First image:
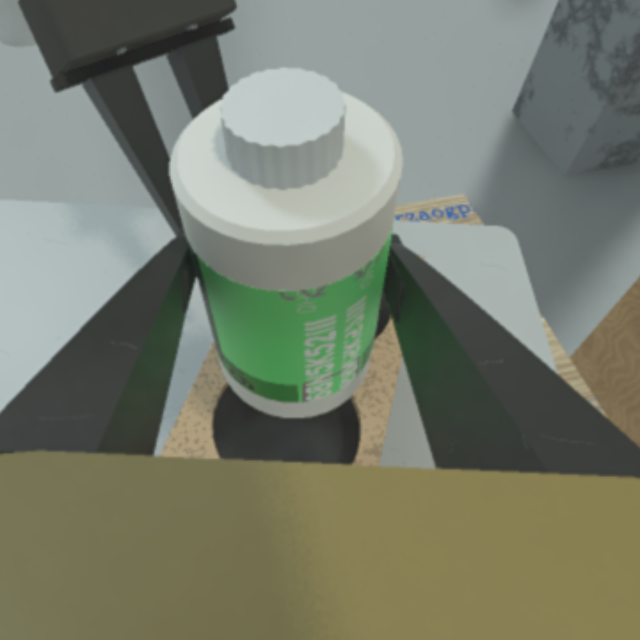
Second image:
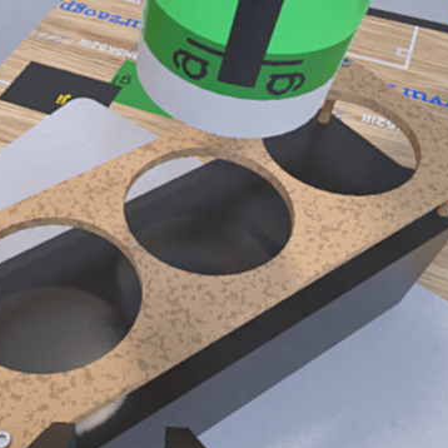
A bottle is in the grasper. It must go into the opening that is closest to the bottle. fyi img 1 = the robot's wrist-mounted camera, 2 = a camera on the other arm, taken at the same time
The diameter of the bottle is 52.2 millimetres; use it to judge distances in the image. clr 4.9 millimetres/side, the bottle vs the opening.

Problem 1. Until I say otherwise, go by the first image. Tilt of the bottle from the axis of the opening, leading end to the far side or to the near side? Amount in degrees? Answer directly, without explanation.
far side, 1 deg
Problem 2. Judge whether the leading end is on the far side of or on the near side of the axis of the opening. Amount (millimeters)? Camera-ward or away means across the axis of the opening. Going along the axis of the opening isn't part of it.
far side, 3.6 mm
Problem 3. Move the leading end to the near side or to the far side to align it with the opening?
near side
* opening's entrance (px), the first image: (286, 421)
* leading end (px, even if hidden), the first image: (294, 346)
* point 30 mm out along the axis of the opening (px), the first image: (290, 389)
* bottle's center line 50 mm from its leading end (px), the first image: (290, 258)
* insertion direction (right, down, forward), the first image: [-0.02, 0.65, 0.76]
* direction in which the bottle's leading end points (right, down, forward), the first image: [0.06, 0.64, 0.76]
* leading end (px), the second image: (228, 77)
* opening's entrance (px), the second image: (208, 206)
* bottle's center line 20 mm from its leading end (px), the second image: (248, 8)
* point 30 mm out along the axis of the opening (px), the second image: (221, 142)
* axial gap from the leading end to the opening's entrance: 55.6 mm
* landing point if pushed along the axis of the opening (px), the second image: (201, 211)
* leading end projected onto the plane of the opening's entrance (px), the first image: (287, 412)
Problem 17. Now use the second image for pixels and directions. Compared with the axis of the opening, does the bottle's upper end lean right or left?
right
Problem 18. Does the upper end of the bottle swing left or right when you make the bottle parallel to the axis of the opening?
left
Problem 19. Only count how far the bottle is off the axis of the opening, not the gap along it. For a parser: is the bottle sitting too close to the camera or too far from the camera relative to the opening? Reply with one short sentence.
It is too close to the camera.
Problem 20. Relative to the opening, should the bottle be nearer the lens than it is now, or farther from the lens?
Farther
